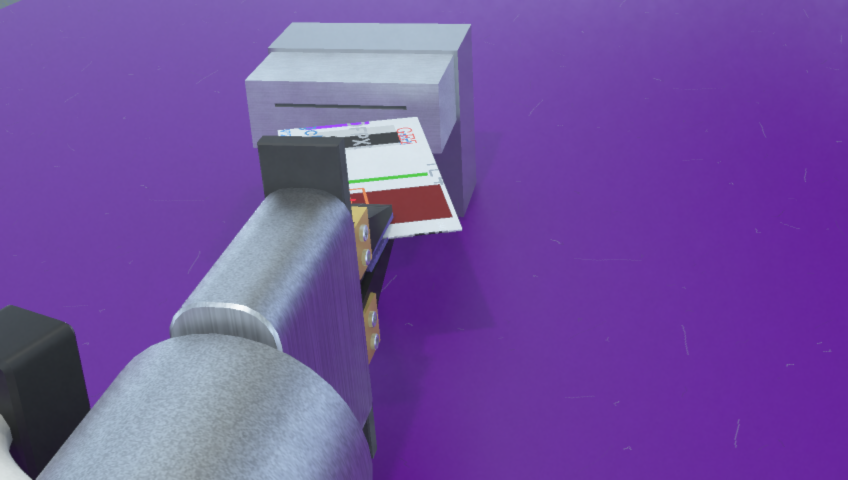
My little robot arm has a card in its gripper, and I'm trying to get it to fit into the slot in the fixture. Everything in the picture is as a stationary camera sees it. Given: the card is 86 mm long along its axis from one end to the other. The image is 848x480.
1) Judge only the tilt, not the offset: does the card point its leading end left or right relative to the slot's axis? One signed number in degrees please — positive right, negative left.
-21
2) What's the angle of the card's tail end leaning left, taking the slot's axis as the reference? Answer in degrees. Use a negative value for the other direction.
-21
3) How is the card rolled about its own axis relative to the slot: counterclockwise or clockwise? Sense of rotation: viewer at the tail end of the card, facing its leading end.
Clockwise
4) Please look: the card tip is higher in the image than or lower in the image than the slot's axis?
Higher
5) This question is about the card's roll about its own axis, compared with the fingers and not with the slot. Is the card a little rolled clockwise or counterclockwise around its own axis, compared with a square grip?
Clockwise
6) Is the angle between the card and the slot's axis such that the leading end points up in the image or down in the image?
Up
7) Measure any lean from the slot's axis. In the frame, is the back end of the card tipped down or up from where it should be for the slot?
down
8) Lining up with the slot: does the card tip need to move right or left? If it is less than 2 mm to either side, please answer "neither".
Left
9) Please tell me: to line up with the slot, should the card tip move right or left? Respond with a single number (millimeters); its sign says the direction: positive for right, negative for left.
-8.2
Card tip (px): (348, 124)
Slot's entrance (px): (340, 106)
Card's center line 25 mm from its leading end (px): (356, 153)
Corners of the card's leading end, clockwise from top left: (281, 129), (413, 116), (413, 119), (281, 131)
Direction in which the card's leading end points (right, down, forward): [-0.18, -0.52, 0.84]
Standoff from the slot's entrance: 19.4 mm
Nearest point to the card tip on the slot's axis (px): (327, 124)
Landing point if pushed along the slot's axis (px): (360, 106)
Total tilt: 21°
